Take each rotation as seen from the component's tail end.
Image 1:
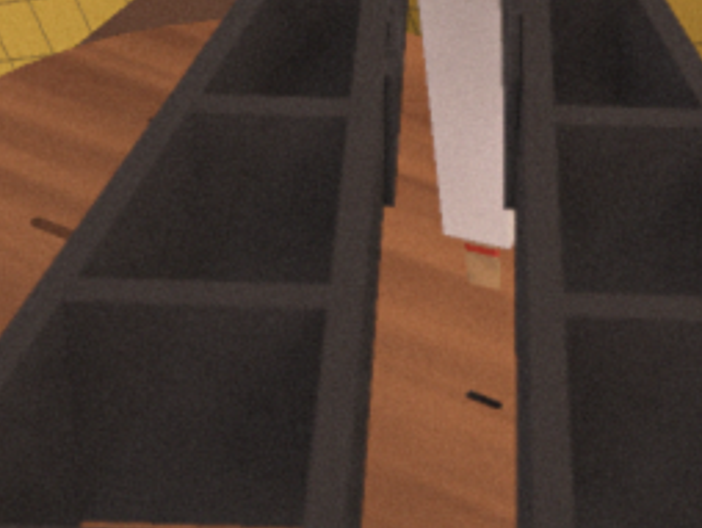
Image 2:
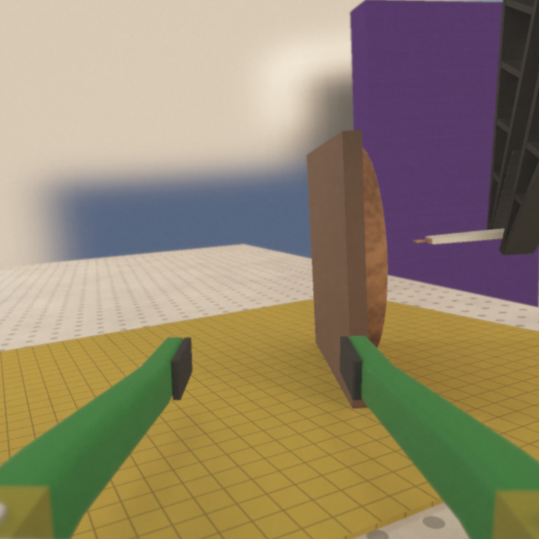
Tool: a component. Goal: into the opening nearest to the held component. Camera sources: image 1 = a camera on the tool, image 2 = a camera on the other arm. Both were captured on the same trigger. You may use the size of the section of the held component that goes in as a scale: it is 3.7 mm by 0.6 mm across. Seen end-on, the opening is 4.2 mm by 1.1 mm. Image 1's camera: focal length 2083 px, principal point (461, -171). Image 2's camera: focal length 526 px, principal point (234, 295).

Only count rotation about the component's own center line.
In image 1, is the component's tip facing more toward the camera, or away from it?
away
